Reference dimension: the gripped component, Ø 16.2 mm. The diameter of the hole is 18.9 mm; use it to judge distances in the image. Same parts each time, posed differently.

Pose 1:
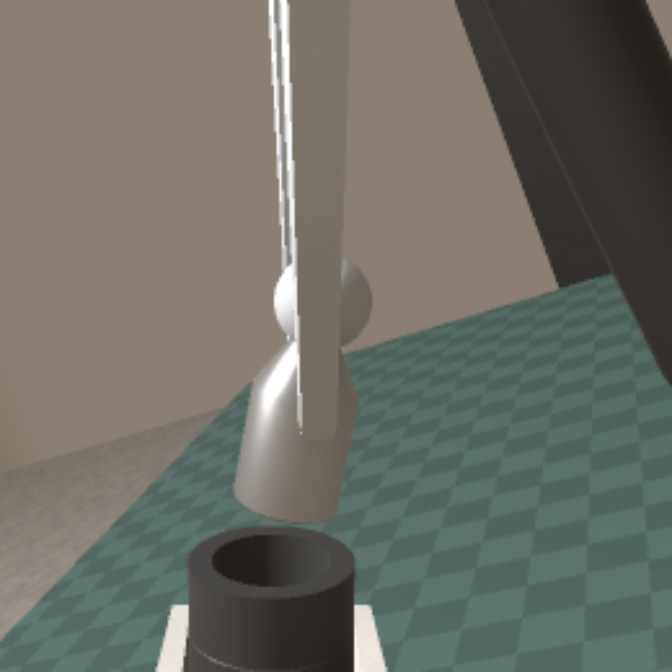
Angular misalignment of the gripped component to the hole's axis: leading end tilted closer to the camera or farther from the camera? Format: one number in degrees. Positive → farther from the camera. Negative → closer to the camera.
+2.0

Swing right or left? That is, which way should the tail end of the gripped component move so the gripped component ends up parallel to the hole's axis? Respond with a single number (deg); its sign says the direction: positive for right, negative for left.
-10.0

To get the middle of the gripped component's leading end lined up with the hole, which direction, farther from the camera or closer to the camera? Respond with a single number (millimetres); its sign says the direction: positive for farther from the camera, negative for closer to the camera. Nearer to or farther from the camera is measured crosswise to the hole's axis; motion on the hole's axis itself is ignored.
+3
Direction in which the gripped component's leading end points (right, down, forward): [-0.17, 0.97, 0.18]
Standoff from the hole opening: 11 mm

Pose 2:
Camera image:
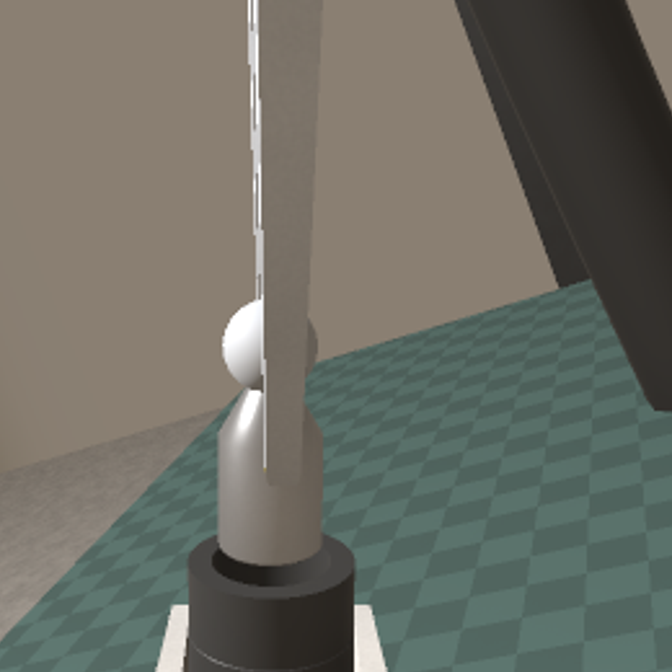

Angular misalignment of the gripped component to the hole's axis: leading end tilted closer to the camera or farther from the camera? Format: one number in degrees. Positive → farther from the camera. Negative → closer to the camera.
+0.1

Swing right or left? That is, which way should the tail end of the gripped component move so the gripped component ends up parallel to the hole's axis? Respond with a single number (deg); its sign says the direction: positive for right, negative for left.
0.0

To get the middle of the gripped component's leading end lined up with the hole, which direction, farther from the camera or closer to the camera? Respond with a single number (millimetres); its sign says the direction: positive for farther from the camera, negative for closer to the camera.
0
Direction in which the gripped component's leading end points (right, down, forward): [0.00, 0.99, 0.15]
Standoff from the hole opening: 2 mm

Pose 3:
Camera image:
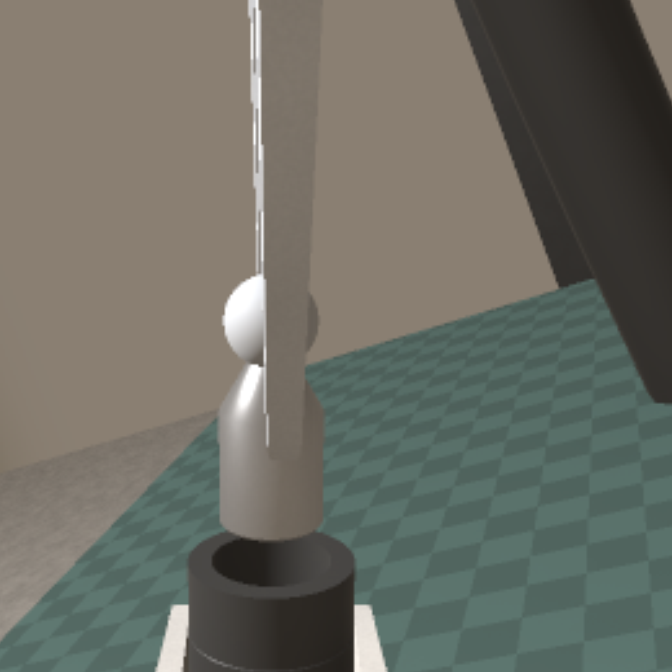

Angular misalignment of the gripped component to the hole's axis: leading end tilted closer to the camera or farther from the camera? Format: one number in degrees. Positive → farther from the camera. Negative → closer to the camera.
0.0

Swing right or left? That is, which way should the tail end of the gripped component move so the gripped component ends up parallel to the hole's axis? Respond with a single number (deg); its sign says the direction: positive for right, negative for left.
0.0

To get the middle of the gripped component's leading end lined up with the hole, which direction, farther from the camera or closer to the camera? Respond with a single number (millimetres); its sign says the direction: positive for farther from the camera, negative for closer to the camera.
0
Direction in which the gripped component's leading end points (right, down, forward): [0.00, 0.99, 0.15]
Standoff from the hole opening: 6 mm

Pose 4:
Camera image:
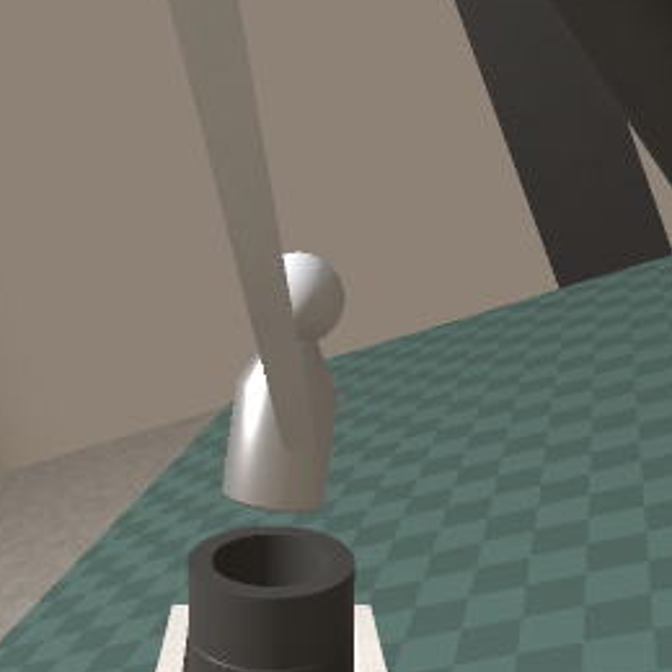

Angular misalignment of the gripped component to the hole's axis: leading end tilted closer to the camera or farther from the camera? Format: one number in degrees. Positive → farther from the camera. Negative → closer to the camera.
-8.1

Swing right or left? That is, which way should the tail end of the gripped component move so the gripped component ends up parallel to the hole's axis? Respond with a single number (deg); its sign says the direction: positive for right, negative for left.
-7.3

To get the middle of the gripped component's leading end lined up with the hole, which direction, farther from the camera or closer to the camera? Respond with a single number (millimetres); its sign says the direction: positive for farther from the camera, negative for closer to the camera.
-2
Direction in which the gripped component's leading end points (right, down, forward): [-0.13, 0.99, 0.01]
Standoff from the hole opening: 9 mm

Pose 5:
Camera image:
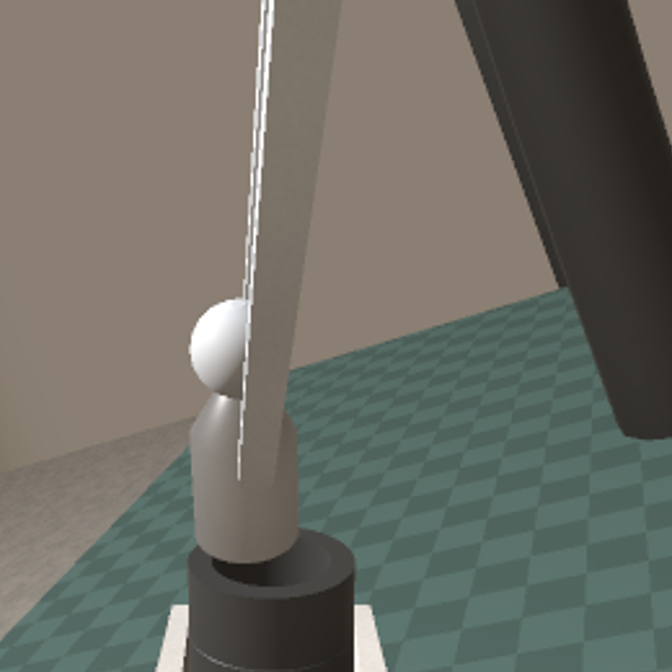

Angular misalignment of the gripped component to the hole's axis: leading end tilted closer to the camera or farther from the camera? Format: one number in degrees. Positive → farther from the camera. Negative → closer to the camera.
+12.3

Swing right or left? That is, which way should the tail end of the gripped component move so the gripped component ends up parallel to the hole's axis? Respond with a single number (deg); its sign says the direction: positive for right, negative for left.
+1.6

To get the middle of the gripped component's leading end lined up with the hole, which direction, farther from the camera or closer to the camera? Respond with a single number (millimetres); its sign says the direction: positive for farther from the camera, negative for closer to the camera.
0
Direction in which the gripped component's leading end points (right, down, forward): [0.02, 0.93, 0.35]
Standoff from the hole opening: 4 mm

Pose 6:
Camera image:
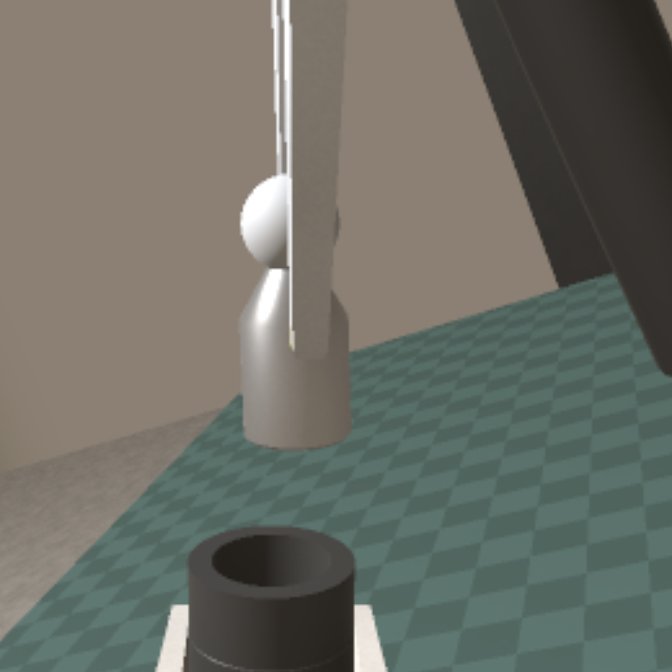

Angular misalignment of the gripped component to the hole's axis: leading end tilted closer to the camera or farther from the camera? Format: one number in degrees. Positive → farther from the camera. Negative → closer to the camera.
-0.8

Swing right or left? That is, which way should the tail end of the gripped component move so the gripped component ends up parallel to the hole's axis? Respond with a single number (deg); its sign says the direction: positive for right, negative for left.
+2.1

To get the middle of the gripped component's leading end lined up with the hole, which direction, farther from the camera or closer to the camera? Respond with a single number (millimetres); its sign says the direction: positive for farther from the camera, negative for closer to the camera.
+4
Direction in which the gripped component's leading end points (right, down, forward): [0.04, 0.99, 0.13]
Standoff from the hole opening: 22 mm

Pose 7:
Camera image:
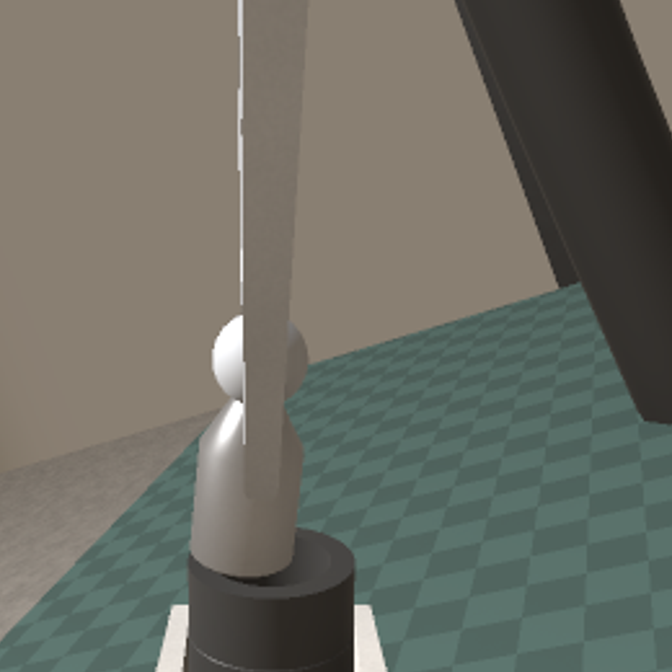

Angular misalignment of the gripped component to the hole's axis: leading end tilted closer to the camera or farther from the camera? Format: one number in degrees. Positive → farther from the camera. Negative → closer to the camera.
+3.5

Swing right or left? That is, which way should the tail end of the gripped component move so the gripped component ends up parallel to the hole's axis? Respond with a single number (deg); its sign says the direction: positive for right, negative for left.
-5.5

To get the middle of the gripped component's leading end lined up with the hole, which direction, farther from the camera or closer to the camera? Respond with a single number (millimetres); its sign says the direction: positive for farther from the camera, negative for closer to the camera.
0
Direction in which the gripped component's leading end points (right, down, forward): [-0.10, 0.97, 0.20]
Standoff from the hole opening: 1 mm

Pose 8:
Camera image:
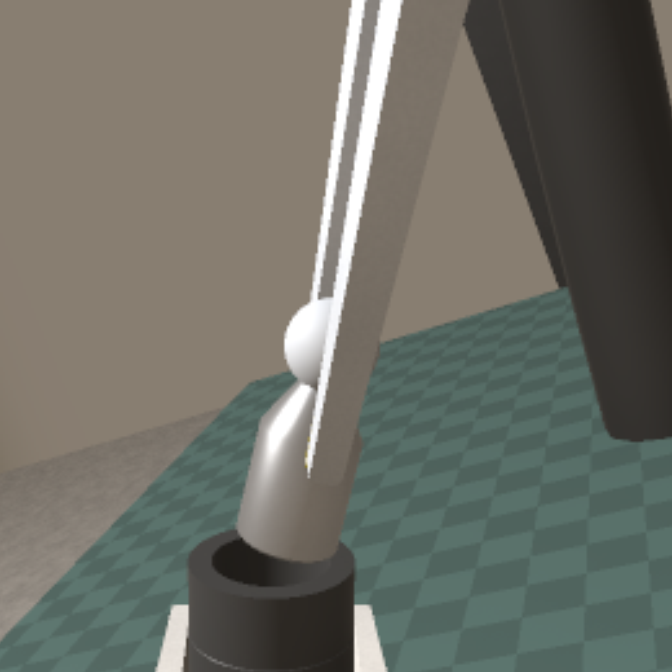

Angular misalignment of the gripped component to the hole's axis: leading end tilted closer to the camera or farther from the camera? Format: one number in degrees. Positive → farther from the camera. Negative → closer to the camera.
+1.5

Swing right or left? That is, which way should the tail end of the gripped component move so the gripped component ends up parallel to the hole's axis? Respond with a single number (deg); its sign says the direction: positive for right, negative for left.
-12.5

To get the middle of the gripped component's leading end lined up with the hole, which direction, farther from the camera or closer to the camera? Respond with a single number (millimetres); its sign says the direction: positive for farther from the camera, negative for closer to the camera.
0
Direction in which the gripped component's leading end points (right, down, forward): [-0.22, 0.96, 0.17]
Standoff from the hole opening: 3 mm
